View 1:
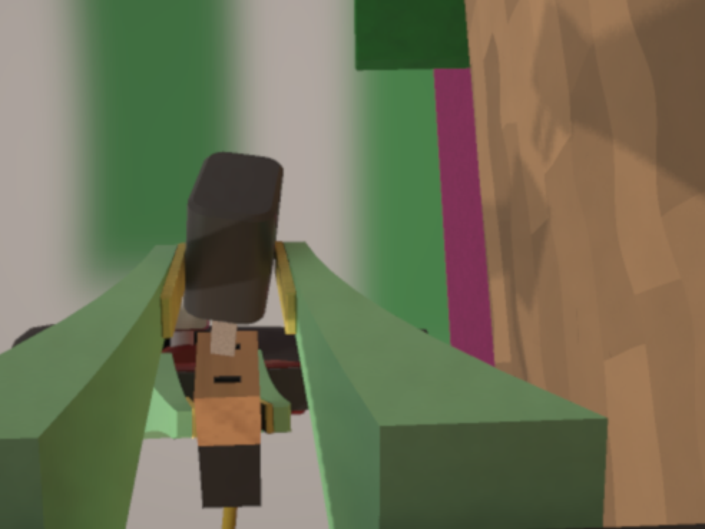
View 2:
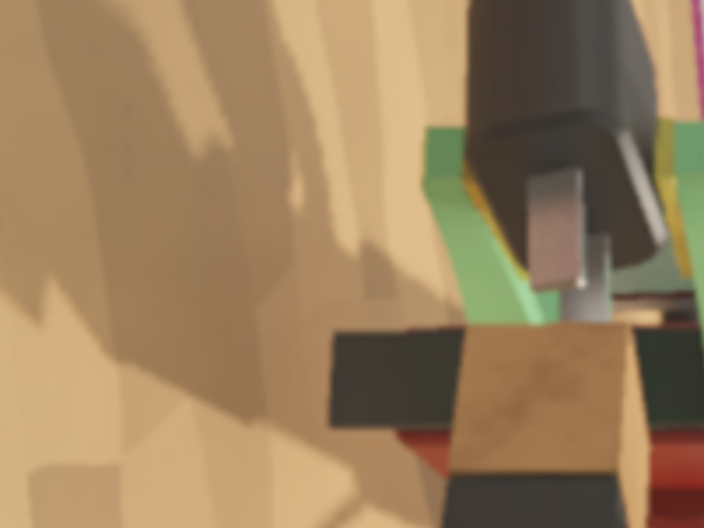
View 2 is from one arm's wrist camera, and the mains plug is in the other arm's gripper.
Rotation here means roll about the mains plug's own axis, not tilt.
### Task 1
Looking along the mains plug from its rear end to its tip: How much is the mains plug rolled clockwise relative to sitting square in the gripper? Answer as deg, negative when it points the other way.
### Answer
+9
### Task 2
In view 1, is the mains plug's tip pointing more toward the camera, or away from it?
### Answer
away
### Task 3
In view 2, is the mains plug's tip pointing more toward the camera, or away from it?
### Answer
toward
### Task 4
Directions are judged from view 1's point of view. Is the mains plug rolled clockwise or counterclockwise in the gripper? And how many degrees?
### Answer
clockwise, 9 deg
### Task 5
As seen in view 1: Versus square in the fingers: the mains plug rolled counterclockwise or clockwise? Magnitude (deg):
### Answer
clockwise, 9 deg
